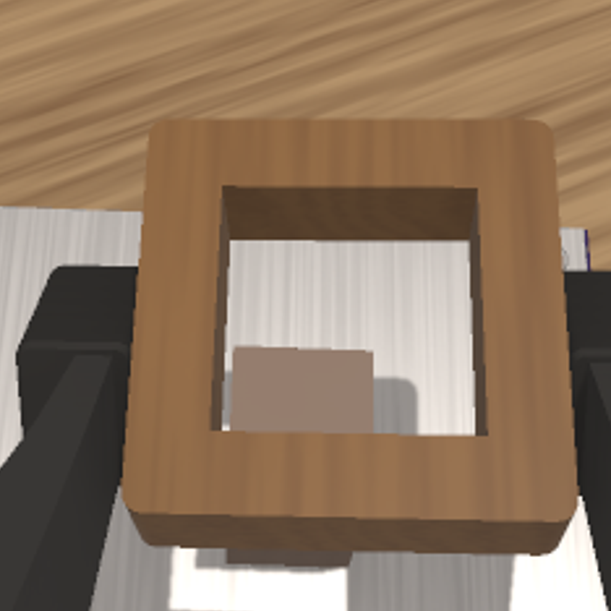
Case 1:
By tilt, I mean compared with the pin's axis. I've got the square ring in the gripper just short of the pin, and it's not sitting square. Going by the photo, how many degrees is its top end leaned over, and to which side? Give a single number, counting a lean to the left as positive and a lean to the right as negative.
4°
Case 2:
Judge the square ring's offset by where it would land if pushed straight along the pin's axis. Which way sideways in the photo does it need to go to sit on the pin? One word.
left
